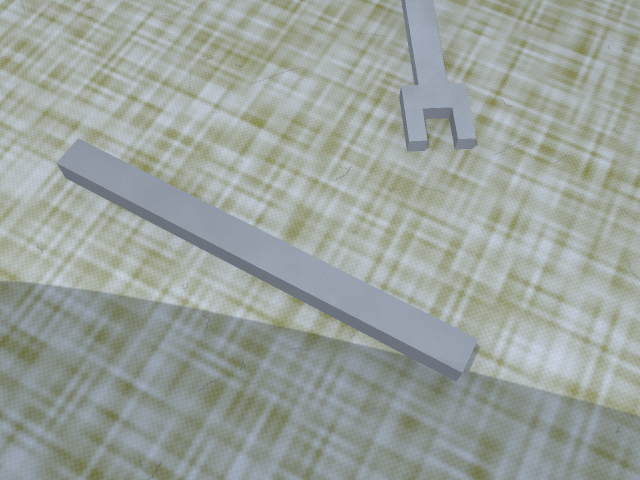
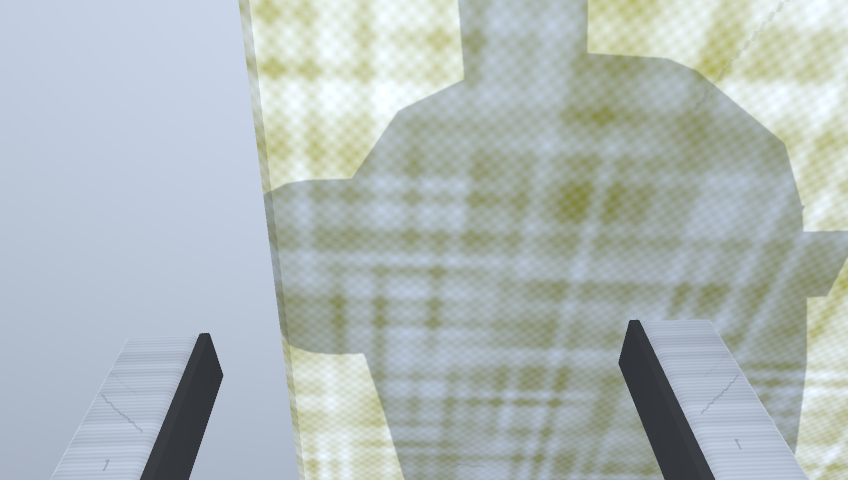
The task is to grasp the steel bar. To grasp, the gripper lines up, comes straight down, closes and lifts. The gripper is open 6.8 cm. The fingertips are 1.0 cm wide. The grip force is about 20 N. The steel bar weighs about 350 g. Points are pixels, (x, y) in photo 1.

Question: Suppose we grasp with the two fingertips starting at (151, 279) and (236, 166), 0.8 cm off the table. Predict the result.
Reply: It's held firmly, and lifts cleanly.
